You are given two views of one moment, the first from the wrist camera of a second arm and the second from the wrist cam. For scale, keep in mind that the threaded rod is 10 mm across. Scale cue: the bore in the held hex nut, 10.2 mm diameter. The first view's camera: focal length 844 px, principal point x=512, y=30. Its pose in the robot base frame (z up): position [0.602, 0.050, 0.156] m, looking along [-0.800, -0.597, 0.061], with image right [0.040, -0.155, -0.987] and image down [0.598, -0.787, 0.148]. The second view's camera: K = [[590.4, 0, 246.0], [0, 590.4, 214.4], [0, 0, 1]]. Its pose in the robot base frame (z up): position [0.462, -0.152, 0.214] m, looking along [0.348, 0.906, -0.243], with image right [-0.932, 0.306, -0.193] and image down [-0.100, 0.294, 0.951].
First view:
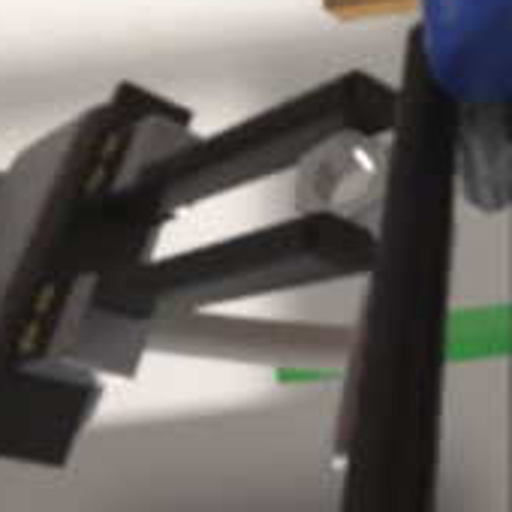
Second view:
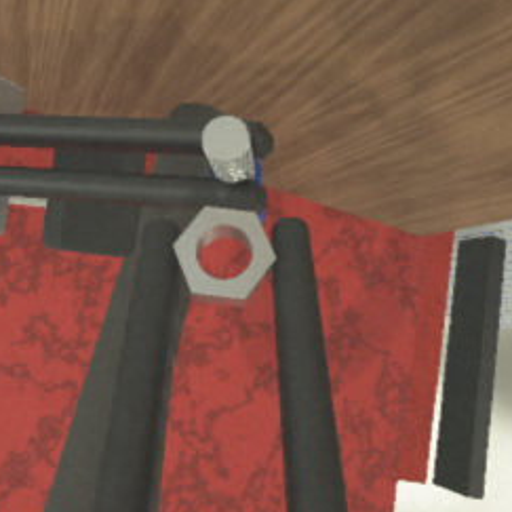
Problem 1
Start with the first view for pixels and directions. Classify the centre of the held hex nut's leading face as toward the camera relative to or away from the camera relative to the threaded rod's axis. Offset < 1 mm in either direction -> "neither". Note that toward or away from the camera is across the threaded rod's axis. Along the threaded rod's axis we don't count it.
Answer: away

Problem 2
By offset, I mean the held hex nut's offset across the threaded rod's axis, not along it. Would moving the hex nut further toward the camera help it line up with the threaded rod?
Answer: Yes

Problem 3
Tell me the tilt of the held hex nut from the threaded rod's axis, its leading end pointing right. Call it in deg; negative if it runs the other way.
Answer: -12

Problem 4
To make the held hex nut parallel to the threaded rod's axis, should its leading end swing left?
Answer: no

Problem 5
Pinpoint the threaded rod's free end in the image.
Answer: x=490, y=186

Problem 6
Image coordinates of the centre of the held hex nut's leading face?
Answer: x=341, y=175

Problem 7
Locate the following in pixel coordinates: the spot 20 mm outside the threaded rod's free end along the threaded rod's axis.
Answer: x=492, y=234

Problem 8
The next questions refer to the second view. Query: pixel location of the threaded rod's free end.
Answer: x=225, y=139

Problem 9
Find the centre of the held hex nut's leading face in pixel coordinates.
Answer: x=225, y=263

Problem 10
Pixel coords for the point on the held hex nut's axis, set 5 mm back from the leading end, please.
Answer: x=225, y=256

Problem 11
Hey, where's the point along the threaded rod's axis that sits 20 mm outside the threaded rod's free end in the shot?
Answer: x=217, y=109

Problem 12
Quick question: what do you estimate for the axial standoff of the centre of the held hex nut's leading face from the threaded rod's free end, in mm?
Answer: 2.1

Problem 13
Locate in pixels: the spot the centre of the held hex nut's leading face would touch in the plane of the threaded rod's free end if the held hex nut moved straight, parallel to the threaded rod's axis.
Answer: x=226, y=263

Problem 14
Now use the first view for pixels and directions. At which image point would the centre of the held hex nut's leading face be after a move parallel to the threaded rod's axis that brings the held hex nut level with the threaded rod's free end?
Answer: x=339, y=169

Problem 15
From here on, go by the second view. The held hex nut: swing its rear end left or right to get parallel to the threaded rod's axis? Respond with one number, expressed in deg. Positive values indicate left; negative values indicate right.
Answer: 2
